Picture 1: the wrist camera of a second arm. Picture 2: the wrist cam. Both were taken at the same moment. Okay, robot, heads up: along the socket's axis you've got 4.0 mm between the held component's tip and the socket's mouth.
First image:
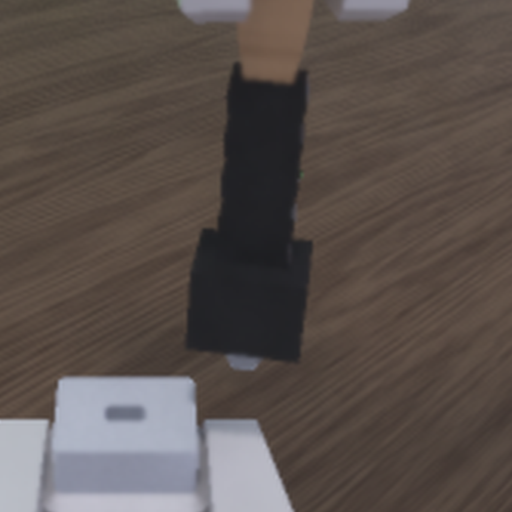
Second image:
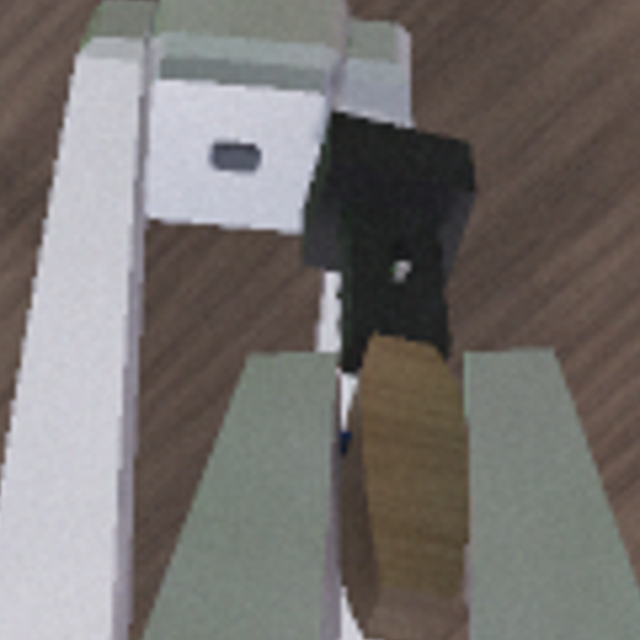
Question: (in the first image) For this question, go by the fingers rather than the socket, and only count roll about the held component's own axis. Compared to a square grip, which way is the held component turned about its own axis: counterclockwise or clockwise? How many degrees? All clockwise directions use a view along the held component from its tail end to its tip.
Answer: Unclear from this view: probably between 27° clockwise and 4° counterclockwise. A closer look or another angle would help.
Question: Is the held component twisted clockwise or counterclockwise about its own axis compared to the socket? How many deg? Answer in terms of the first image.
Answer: Unclear from this view: somewhere between 34° clockwise and 3° clockwise. A closer look or another angle would help.
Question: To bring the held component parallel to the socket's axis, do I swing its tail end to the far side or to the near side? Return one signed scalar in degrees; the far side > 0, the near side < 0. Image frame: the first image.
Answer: 1
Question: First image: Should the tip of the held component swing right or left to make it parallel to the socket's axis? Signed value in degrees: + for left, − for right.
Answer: -2
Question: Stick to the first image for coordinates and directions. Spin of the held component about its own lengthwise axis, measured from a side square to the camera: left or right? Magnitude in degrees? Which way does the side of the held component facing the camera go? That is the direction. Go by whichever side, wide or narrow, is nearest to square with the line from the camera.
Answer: Hard to tell from this view: probably between 21° left and 12° right. A closer look or another angle would help.
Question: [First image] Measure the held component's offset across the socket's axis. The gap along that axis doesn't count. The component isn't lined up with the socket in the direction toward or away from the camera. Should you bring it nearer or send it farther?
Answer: Nearer
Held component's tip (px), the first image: [243, 365]
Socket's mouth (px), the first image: [125, 413]
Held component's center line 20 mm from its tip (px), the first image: [257, 209]
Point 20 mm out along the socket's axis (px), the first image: [123, 258]
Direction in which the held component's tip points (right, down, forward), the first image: [-0.03, 0.78, 0.63]
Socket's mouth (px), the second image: [234, 157]
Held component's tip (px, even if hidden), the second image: [384, 152]
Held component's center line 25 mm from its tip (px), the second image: [391, 294]
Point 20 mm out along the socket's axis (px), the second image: [218, 260]
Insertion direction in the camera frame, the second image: [-0.01, -0.50, 0.87]
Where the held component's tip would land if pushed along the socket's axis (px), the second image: [384, 133]
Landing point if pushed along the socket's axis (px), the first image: [241, 394]
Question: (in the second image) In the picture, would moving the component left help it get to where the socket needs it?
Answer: Yes
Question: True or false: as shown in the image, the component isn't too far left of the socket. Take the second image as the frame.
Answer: True
